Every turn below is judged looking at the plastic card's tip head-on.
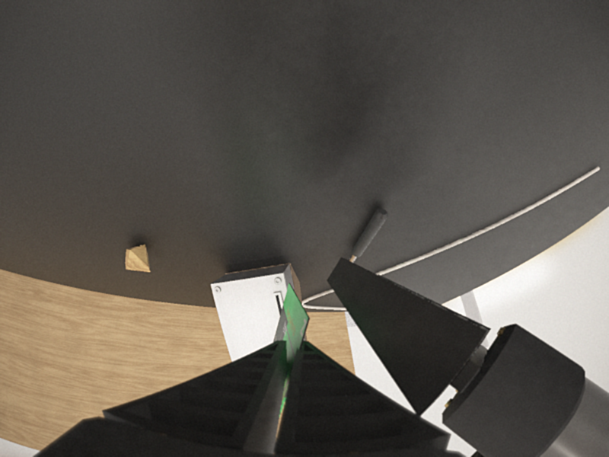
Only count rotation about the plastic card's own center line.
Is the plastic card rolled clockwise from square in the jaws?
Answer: No

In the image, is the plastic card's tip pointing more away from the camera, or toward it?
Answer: Away
